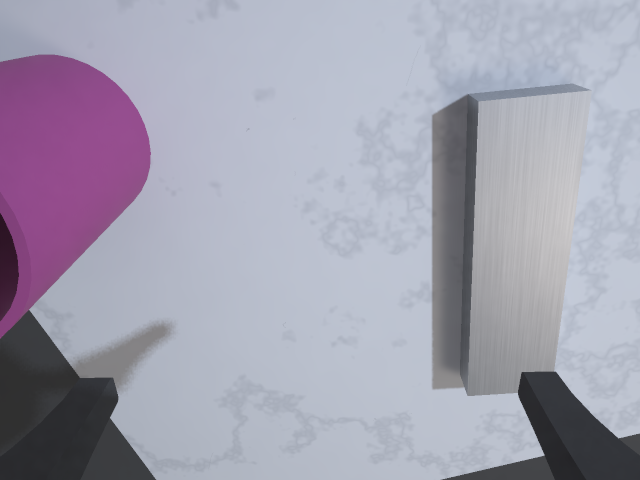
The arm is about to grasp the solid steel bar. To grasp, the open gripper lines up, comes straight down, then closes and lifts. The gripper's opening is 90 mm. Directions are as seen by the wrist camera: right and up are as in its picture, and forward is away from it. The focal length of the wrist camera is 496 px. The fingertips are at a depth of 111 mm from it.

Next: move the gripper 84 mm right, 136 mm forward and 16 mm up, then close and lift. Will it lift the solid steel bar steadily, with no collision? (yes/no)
yes

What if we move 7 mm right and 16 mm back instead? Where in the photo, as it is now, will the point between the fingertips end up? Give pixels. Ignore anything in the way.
(351, 409)

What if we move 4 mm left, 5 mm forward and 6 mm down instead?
(299, 405)
